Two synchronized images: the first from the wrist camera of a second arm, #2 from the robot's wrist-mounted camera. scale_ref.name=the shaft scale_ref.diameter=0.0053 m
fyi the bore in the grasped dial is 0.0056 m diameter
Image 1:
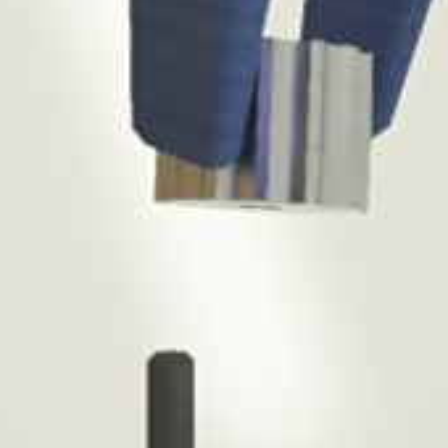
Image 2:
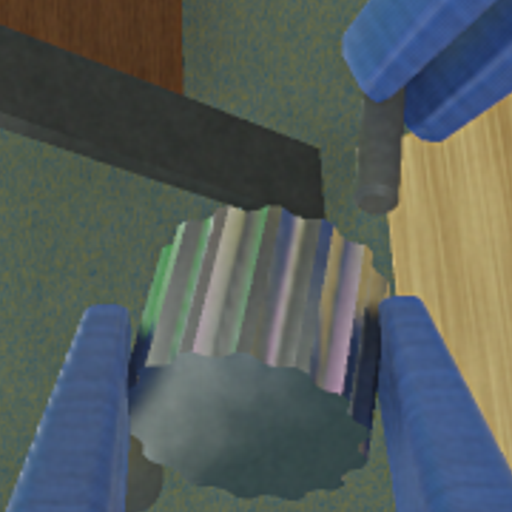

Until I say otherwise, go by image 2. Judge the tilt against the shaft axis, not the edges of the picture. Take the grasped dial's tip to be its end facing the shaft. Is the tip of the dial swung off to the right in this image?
Yes.
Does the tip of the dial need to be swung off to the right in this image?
No.
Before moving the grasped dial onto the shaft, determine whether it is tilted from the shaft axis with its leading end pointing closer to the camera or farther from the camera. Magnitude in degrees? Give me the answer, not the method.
0.5° farther
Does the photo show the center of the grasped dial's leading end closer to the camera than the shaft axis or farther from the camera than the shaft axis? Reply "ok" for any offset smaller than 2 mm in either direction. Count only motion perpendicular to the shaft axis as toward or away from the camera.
Closer
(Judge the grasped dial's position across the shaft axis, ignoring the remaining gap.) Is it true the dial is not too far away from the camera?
Yes
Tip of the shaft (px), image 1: [170, 351]
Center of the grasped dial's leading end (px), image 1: [260, 207]
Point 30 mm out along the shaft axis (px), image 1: [169, 77]
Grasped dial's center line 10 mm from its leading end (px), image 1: [263, 119]
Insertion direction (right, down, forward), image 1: [0.00, 1.00, -0.05]
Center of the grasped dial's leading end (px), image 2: [274, 283]
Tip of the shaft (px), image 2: [375, 205]
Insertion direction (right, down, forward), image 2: [0.09, -0.63, 0.77]
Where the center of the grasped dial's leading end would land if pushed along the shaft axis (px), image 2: [289, 170]
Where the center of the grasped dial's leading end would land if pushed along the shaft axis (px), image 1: [261, 346]
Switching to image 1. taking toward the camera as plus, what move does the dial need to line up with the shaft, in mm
+5 mm
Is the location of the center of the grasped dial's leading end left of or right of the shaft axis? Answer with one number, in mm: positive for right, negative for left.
10
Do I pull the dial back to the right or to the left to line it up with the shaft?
left
